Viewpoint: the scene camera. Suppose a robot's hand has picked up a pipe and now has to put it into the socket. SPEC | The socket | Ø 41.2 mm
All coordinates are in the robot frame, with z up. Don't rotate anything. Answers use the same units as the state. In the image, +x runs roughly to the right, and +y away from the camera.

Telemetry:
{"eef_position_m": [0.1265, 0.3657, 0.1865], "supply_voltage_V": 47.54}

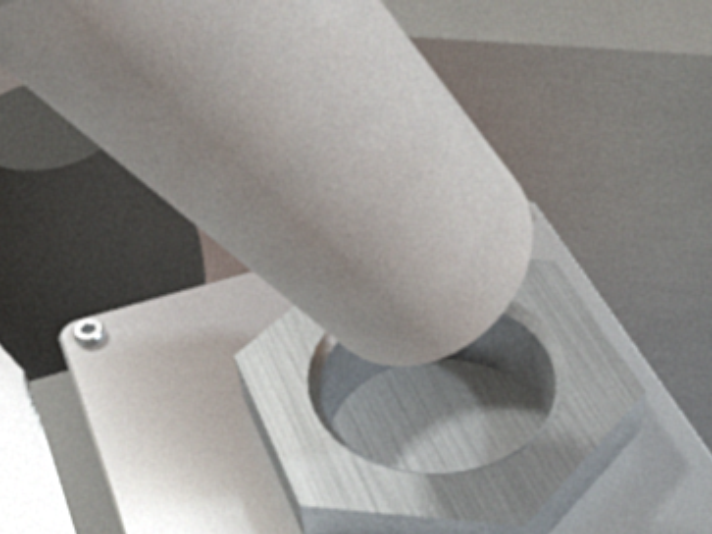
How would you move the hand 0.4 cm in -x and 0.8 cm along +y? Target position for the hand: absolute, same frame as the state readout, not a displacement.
[0.1225, 0.3737, 0.1865]
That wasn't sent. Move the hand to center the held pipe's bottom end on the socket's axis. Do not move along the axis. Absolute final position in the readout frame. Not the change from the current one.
[0.1286, 0.3680, 0.1865]
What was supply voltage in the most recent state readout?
47.54 V
